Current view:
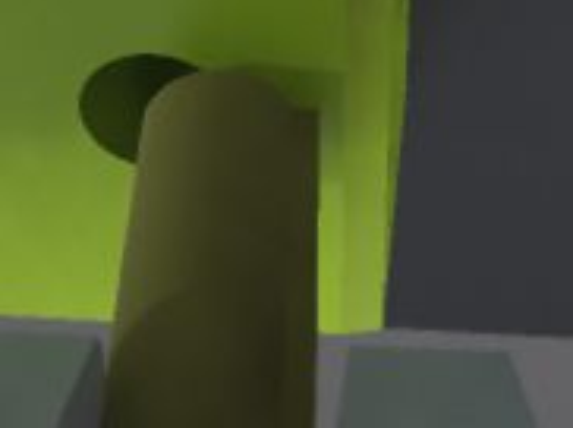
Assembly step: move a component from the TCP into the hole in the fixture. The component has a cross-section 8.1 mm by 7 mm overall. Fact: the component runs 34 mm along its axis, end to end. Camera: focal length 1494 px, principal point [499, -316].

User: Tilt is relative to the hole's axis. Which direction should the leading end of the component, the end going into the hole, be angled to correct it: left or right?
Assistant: right

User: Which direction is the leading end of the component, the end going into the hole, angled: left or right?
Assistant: left

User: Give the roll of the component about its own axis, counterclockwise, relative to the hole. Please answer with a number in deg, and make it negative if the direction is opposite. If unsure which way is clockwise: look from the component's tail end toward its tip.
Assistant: 1.1
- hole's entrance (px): [156, 113]
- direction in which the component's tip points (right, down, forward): [-0.10, -0.47, 0.87]
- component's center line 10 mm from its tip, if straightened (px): [174, 305]
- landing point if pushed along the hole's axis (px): [222, 116]
